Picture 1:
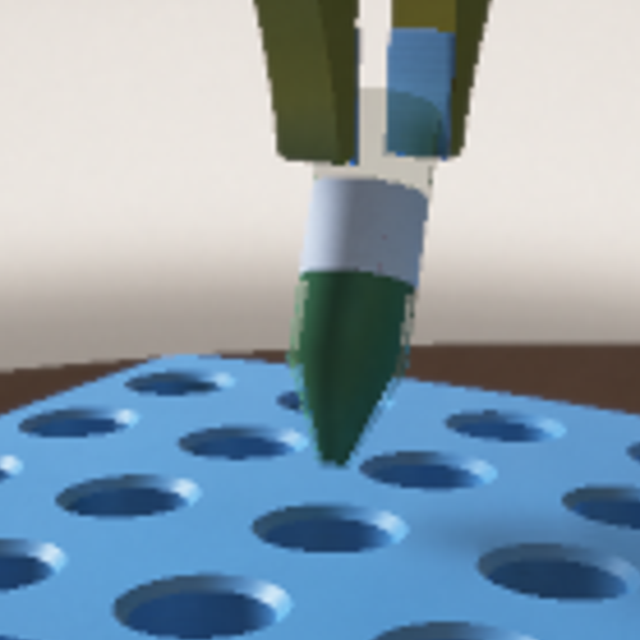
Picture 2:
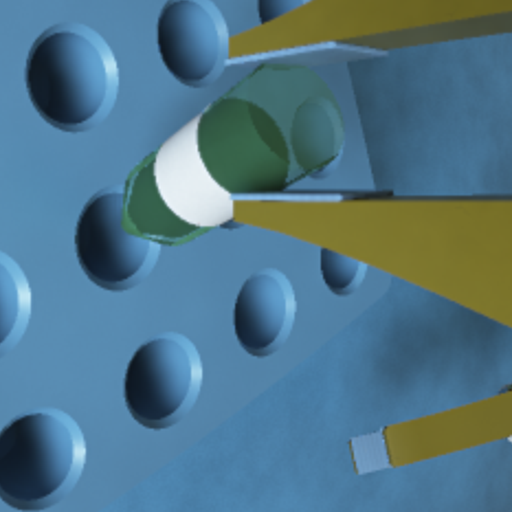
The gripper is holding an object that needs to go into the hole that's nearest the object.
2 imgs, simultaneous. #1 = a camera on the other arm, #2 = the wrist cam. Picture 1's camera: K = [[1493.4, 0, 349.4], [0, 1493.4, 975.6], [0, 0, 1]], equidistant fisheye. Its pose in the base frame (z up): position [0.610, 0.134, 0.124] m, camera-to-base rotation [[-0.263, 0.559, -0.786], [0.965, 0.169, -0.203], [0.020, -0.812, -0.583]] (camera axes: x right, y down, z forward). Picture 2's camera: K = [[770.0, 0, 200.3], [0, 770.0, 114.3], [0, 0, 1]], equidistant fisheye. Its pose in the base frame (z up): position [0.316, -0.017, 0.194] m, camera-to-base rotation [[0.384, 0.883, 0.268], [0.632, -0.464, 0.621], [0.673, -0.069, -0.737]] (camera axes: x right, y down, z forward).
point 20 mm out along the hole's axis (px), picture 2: [174, 242]
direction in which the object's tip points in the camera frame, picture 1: [-0.13, 0.96, 0.26]
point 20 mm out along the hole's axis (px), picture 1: [331, 410]
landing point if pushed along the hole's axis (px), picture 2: [108, 222]
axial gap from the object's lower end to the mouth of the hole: 8.9 mm
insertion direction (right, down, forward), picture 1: [-0.02, 0.81, 0.58]
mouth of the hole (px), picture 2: [120, 237]
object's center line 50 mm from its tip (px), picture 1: [372, 181]
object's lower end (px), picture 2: [131, 224]
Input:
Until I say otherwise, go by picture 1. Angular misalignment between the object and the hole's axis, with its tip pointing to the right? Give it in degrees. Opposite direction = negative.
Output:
-6.7
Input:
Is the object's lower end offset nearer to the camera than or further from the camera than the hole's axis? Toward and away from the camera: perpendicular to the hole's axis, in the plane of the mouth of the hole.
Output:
further
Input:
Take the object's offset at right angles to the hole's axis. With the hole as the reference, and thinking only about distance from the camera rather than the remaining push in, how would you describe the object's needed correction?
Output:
Closer to the camera
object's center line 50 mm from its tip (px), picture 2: [251, 143]
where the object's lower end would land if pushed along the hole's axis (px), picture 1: [331, 517]
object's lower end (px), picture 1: [332, 467]
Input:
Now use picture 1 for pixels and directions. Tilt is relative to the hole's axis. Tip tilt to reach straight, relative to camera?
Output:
20.6° away from the camera.
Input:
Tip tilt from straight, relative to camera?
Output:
20.6° toward the camera.
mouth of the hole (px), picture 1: [329, 527]
